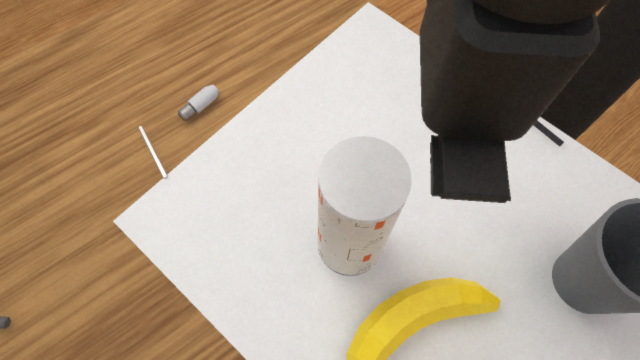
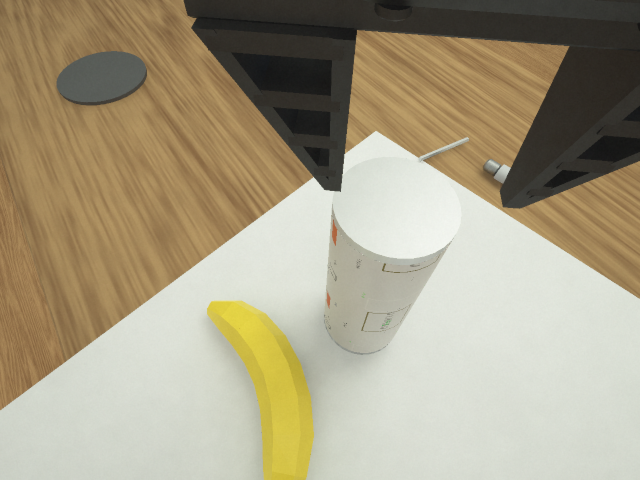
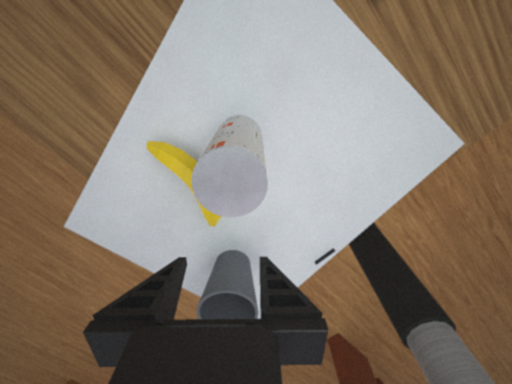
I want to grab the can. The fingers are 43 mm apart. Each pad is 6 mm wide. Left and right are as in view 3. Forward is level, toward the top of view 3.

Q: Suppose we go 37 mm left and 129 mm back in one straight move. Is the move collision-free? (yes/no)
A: yes
